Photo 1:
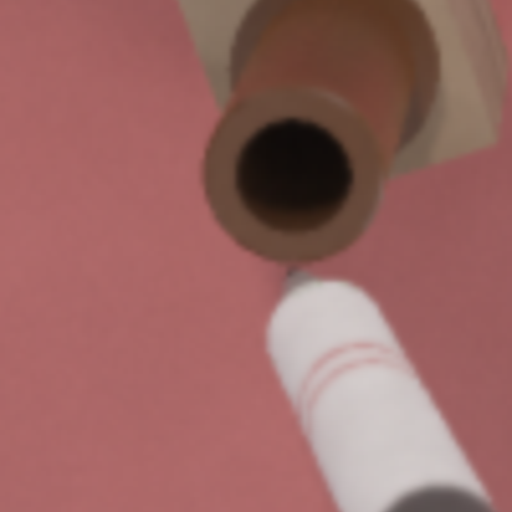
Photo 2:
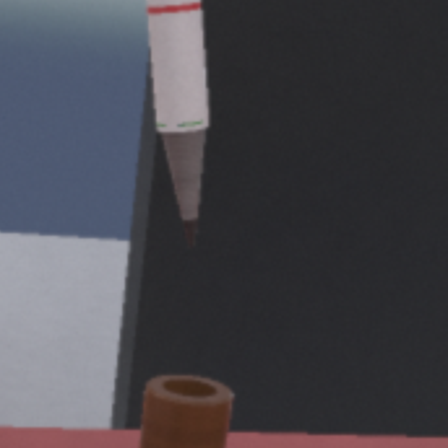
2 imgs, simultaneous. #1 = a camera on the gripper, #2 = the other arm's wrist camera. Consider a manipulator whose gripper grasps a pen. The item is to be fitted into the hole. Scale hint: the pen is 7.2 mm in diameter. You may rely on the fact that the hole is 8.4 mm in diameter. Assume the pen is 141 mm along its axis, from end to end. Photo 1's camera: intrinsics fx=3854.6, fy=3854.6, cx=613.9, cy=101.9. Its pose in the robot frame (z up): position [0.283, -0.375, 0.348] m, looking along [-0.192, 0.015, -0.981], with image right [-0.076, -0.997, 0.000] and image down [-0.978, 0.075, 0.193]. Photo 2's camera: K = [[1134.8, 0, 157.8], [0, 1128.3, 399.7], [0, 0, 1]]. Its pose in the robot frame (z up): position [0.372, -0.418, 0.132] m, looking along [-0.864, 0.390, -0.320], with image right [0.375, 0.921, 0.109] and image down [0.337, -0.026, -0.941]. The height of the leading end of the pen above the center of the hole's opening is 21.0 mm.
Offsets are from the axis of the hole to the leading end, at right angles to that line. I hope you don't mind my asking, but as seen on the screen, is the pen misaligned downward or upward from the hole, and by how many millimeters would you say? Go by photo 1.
Downward, 2.0 mm

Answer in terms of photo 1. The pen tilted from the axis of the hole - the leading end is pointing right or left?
left

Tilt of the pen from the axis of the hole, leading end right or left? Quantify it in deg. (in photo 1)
left, 12 deg
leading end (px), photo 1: (292, 272)
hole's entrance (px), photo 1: (293, 175)
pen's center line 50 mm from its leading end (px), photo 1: (405, 491)
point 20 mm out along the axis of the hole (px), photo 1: (268, 240)
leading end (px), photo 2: (192, 246)
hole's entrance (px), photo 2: (189, 387)
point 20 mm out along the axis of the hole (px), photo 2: (206, 256)
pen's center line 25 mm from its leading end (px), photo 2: (178, 68)
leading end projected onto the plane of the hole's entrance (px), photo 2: (175, 383)
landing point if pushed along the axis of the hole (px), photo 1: (316, 202)

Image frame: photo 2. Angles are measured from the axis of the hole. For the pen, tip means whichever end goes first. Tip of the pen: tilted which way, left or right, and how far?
11° to the right

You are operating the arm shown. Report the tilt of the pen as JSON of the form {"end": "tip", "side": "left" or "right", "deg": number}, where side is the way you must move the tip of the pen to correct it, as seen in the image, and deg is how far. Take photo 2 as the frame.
{"end": "tip", "side": "left", "deg": 11}
